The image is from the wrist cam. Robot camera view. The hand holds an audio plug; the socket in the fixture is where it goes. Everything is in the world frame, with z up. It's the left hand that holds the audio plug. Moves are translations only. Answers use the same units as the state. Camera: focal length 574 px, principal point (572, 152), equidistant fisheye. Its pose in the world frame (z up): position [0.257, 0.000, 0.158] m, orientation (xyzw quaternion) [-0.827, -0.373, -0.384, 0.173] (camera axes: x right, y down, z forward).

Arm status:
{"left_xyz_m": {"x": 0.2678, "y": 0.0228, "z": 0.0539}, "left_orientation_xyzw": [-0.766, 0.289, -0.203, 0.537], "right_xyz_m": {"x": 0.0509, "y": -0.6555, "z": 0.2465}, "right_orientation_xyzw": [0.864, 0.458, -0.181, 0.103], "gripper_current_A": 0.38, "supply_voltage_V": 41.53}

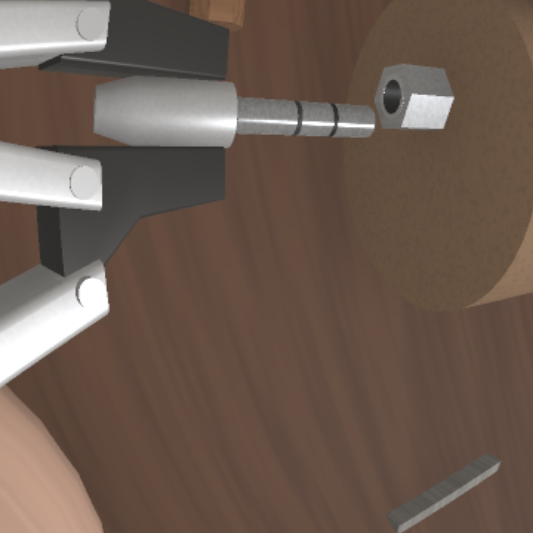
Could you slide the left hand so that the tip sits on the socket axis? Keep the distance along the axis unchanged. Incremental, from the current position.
{"x": -0.0036, "y": 0.0032, "z": 0.0046}

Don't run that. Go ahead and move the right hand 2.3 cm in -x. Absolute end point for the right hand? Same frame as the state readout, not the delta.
{"x": 0.0279, "y": -0.6555, "z": 0.2465}

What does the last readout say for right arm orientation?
[0.864, 0.458, -0.181, 0.103]
